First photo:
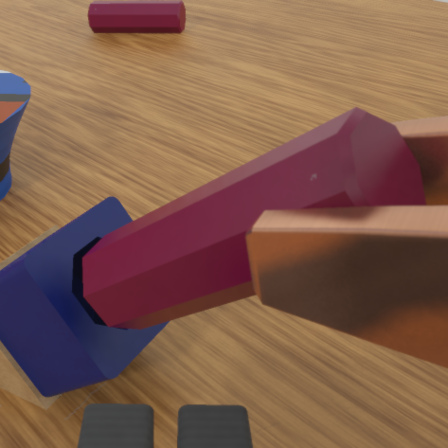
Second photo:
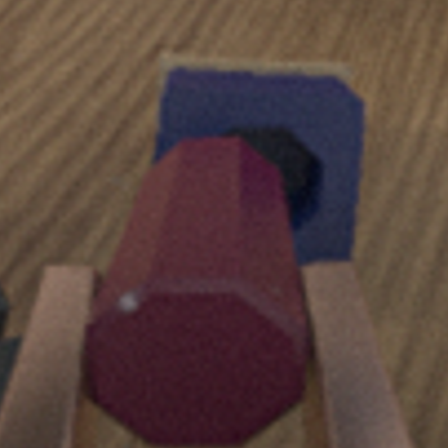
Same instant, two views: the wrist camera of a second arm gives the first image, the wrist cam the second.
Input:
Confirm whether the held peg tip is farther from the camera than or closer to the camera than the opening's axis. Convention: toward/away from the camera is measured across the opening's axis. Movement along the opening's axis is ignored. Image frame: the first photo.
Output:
Closer

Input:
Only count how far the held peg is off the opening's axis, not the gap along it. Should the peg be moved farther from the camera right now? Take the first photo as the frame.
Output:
Yes

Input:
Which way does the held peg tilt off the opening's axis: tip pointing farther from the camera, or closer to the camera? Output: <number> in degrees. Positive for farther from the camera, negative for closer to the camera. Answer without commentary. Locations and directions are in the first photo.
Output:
1

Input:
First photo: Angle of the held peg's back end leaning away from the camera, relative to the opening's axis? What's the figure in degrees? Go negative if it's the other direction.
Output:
-1

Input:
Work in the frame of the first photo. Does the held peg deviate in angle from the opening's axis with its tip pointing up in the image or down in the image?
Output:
Up

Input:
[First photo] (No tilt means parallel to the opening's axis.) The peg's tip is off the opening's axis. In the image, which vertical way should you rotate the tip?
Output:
Down
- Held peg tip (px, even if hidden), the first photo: (119, 283)
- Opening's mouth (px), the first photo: (112, 282)
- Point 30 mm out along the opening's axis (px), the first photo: (226, 227)
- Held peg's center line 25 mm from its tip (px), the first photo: (223, 241)
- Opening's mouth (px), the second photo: (256, 186)
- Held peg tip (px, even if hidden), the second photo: (212, 195)
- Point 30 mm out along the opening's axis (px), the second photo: (271, 252)
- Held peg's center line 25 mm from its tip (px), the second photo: (206, 261)
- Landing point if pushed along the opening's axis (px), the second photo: (212, 180)
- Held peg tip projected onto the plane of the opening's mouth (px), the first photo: (91, 296)

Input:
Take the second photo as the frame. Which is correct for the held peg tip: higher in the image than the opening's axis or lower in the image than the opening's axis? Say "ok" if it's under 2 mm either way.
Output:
ok

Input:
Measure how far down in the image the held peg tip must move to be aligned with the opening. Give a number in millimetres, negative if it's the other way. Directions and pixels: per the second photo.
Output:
1.0
